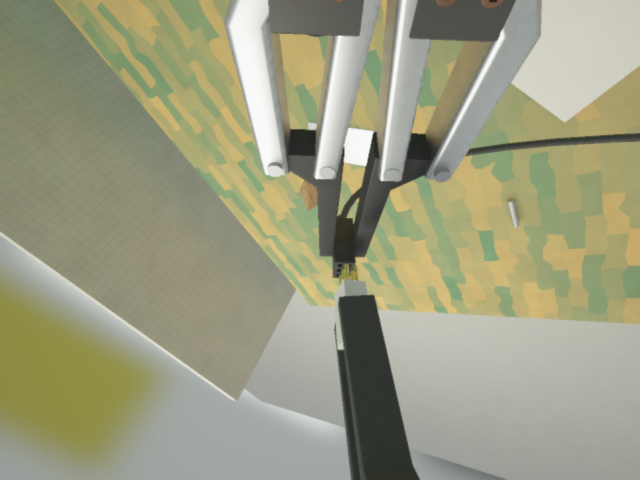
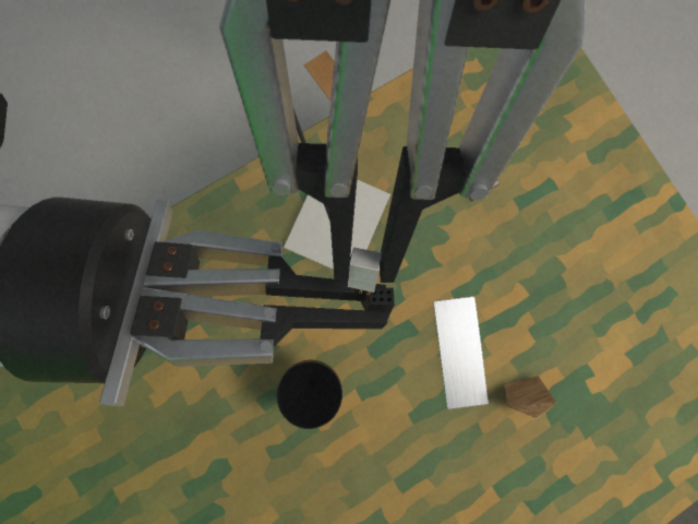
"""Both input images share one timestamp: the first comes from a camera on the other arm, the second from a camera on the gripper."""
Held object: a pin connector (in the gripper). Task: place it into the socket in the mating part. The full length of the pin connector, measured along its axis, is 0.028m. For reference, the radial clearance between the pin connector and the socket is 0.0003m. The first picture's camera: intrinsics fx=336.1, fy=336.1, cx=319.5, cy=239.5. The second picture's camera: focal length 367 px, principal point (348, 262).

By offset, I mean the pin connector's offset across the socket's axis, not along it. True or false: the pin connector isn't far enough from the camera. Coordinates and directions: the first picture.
True
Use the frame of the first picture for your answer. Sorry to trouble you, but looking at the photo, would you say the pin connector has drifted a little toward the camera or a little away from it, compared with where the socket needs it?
toward
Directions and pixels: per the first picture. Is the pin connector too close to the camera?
Yes.
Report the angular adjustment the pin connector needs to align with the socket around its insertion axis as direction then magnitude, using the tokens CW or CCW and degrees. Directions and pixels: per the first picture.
CCW 12.9
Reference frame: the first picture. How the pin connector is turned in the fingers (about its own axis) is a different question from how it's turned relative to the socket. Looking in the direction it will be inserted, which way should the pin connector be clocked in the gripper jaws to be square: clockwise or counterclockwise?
Counterclockwise
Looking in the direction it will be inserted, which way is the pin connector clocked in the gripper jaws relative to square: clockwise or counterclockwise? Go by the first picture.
Clockwise
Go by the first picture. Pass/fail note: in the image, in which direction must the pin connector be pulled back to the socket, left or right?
Left
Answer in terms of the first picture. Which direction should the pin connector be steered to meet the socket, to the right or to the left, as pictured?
It should be steered to the left.
